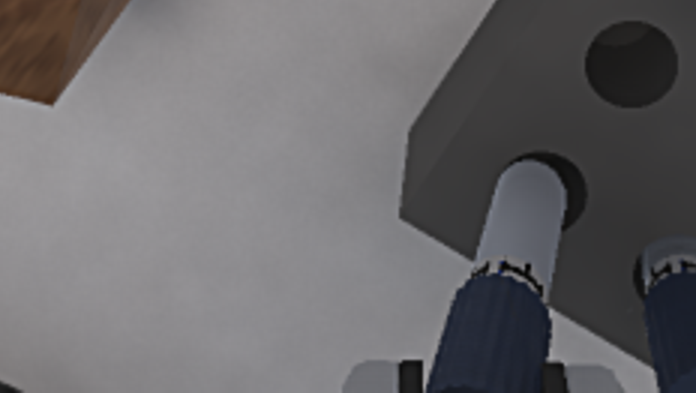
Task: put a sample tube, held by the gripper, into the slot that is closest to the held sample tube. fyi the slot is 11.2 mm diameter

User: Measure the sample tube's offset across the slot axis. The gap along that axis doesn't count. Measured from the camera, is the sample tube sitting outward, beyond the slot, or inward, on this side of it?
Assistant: Inward
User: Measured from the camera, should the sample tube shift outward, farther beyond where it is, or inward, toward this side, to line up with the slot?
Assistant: Outward
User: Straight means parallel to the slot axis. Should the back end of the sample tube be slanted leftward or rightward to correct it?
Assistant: It should be slanted rightward.
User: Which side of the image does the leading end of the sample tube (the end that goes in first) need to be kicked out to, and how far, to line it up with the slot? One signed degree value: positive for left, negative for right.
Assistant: 11°
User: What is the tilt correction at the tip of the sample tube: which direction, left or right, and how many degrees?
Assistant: Left, 11°
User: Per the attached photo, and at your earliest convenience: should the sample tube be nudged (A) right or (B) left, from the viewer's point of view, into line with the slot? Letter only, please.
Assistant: A
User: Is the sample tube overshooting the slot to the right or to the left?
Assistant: left
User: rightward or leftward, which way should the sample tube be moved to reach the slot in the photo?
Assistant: rightward
